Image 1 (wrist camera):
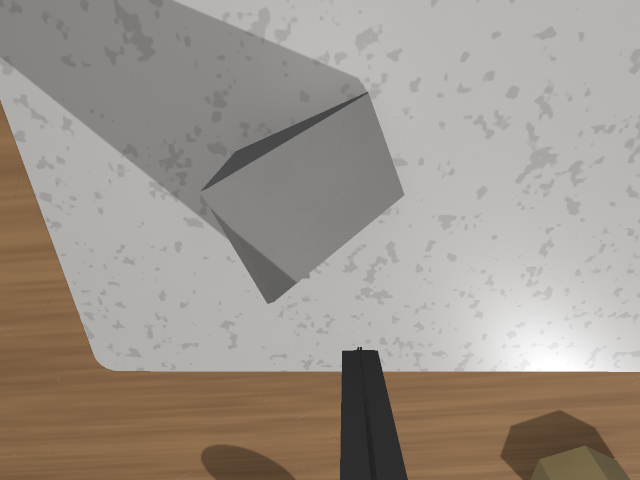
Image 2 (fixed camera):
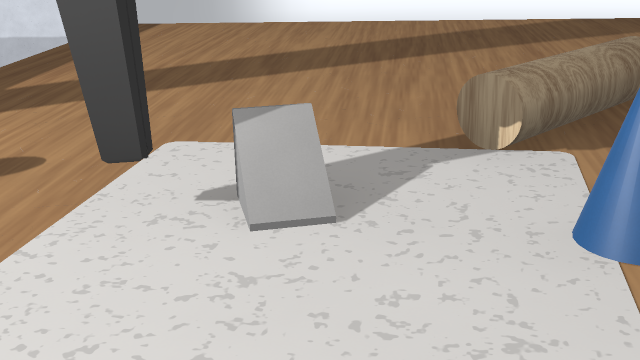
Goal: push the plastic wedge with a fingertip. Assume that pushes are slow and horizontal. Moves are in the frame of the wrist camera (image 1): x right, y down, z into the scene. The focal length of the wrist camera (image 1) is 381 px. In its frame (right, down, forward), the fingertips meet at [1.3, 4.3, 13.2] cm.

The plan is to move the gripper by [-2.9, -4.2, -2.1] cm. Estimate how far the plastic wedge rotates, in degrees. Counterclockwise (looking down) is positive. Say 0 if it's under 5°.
-31

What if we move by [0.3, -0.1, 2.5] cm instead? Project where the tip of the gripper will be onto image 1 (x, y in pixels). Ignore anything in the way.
[358, 341]

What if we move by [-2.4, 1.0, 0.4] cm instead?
[289, 388]

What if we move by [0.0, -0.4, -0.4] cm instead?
[360, 356]

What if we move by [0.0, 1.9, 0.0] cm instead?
[358, 420]
